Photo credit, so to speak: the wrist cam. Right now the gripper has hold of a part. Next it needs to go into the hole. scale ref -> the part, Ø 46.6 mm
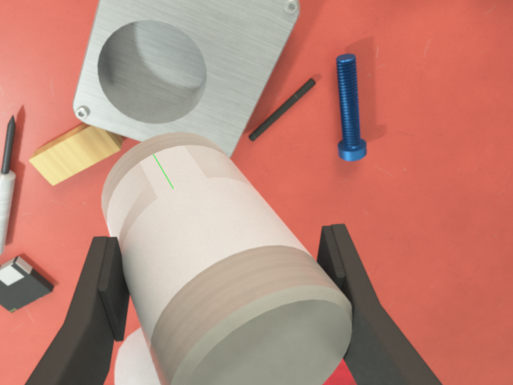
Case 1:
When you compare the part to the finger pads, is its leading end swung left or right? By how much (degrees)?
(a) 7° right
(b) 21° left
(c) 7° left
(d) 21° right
b
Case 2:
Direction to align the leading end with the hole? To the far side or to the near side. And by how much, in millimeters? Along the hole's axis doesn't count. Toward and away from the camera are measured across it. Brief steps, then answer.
Leading end at [168, 189], hole at [152, 75]
Gap along the axis ≈ 69.7 mm
Pushed straight in, it lands at [178, 107]
Its miss has a component of 26.3 px to the far side
Scale that way ≈ 1.99 px/mm
Offset = 26.3 / 1.99 = 13.2 mm
Answer: 13.2 mm to the near side
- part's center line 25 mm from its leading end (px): [193, 233]
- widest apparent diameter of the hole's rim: 111 px
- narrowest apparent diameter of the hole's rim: 101 px
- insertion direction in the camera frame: [-0.06, -0.53, 0.84]
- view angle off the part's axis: 38°
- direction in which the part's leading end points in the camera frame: [-0.41, -0.50, 0.76]
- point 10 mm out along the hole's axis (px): [150, 83]
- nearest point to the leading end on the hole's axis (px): [132, 150]
